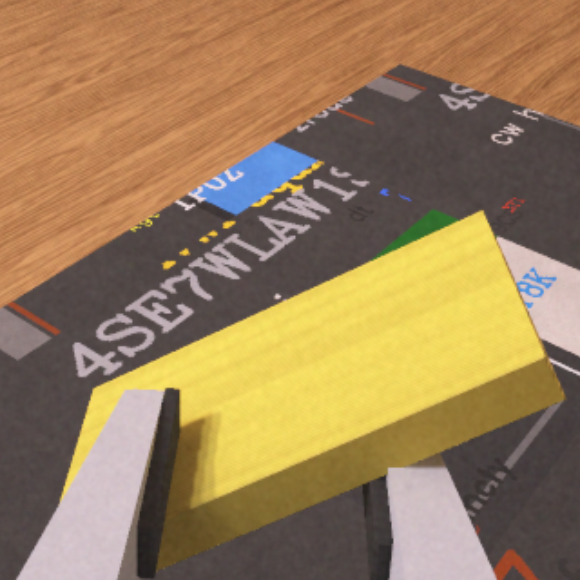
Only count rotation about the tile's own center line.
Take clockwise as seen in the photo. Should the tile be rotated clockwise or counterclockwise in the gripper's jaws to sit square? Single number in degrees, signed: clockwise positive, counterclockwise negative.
+30

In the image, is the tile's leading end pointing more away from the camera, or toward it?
away

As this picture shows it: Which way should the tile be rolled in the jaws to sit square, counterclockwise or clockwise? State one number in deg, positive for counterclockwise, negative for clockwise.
-30

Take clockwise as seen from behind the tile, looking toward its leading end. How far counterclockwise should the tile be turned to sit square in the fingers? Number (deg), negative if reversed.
-30

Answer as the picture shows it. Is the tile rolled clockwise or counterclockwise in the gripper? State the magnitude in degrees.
counterclockwise, 30 degrees
